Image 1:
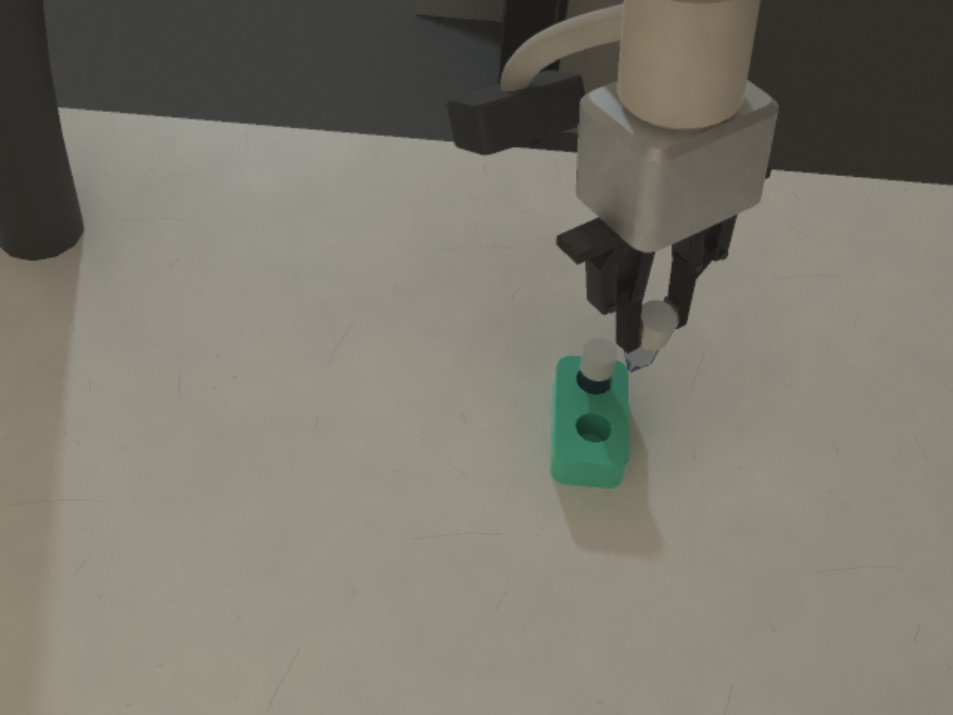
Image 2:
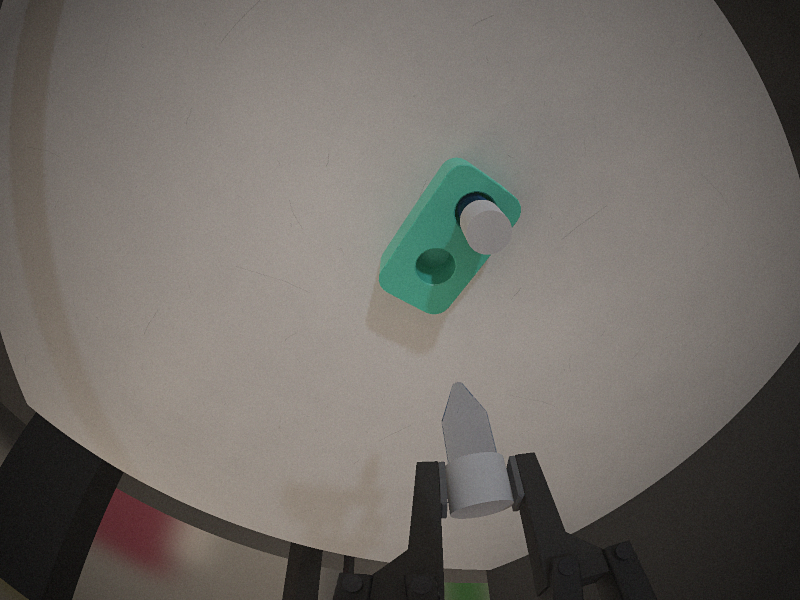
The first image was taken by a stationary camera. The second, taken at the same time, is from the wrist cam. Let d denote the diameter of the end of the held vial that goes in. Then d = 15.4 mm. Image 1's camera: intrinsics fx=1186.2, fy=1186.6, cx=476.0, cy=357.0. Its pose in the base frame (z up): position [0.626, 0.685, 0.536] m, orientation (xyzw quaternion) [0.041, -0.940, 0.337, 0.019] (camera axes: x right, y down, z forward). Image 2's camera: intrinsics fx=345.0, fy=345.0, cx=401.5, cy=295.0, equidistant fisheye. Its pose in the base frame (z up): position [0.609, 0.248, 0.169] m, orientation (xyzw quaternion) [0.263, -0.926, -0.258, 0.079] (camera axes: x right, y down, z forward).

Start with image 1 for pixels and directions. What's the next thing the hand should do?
Tilt the held vial's rear end 8° to the left and 4° away from the viewer, pivoting on its tip. Move the held vial 11.1 mm to the left and 8.1 mm away from the viewer. Then push it straight in.
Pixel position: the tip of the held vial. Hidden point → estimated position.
[630, 368]
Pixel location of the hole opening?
[594, 427]
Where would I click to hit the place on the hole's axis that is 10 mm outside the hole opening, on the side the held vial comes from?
[596, 416]
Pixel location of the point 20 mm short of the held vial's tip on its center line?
[642, 346]
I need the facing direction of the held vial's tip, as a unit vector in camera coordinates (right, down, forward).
[-0.18, 0.54, 0.82]
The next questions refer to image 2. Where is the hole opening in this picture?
[435, 267]
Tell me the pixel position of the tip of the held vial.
[457, 385]
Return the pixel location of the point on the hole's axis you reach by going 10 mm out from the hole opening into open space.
[437, 277]
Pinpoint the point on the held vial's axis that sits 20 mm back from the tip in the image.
[467, 435]
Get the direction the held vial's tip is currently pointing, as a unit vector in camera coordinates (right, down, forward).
[-0.07, -0.64, 0.77]
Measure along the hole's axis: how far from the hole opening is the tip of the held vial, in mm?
64.3 mm
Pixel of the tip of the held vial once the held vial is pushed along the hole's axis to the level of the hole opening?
[439, 291]
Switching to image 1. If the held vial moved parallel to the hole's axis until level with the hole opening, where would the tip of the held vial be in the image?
[611, 444]
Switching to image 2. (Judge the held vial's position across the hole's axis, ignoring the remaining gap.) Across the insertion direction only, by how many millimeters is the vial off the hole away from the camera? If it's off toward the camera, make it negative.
+13.8 mm
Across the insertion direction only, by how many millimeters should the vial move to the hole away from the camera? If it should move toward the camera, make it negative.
-13.8 mm
